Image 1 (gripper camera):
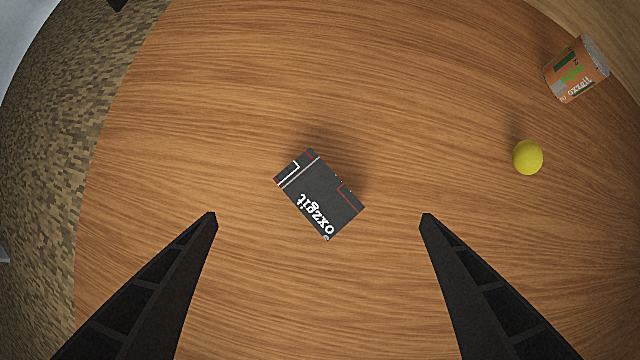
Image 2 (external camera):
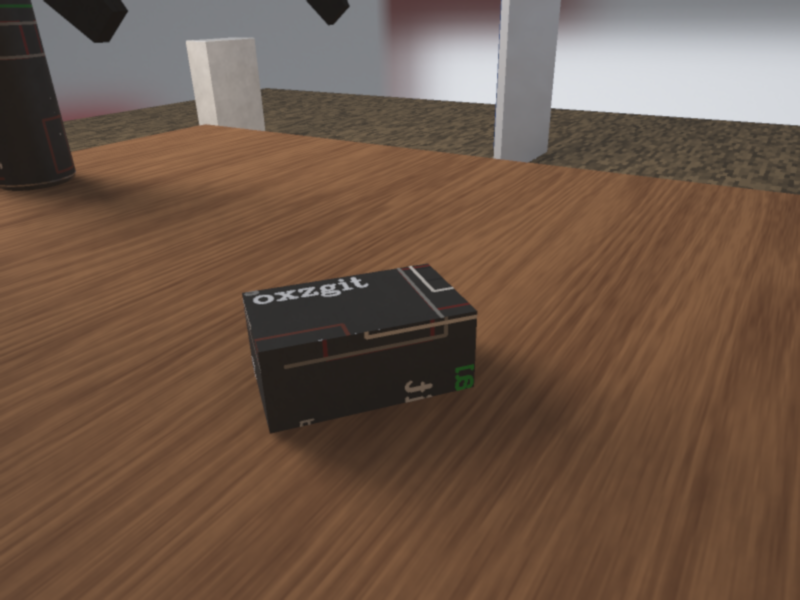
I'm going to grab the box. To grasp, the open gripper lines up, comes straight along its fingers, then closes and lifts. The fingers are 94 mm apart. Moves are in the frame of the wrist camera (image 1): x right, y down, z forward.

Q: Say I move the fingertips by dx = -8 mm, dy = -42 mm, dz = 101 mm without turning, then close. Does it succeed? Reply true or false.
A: false

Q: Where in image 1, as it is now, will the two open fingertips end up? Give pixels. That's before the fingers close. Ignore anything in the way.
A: (255, 152) and (364, 152)
